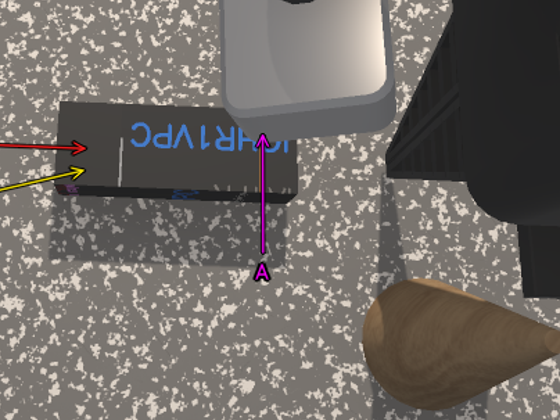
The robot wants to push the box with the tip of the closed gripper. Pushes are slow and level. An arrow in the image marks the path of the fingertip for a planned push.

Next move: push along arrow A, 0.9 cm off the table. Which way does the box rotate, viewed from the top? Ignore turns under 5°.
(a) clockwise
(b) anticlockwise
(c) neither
b
